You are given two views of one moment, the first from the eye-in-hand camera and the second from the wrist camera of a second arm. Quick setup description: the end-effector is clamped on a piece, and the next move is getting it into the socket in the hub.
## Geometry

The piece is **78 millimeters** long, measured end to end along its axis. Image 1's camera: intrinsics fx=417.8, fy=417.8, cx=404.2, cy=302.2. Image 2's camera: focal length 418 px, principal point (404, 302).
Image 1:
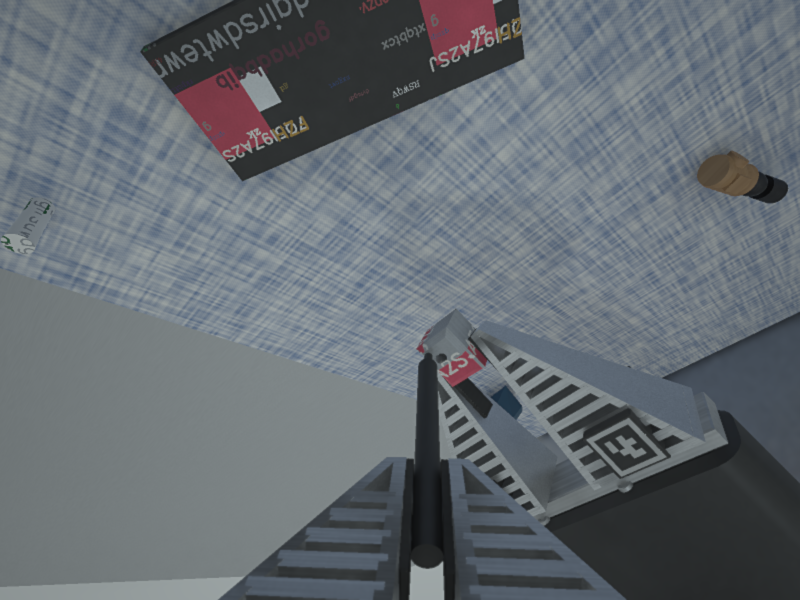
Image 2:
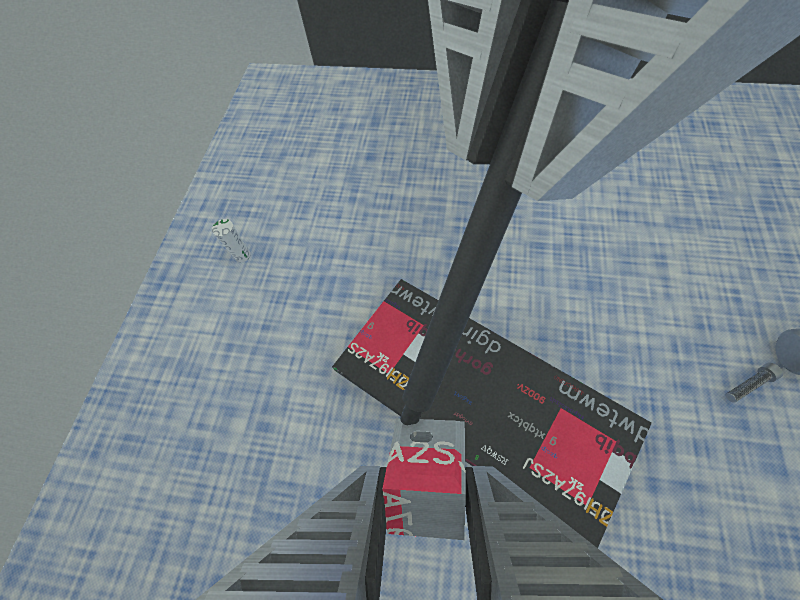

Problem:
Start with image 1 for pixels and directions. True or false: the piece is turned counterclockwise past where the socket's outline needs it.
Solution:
True
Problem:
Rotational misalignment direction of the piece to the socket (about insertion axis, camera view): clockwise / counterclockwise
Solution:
counterclockwise
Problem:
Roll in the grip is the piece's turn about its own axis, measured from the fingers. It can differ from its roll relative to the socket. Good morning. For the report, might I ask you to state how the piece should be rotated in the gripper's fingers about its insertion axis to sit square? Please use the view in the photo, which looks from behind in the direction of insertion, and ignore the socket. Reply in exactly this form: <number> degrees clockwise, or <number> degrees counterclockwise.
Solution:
15 degrees counterclockwise
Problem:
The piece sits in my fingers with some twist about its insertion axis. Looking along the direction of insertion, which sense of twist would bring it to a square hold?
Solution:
Counterclockwise
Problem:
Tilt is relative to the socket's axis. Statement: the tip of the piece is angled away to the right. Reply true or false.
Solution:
false
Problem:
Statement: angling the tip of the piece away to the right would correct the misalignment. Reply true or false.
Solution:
true
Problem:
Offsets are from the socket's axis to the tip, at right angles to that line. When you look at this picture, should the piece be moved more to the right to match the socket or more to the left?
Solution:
right
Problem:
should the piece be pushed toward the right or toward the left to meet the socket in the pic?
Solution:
toward the right
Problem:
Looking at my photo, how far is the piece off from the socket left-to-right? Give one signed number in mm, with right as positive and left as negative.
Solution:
-4 mm
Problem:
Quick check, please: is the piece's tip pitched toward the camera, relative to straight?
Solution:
No
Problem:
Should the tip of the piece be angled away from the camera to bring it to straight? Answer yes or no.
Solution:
no
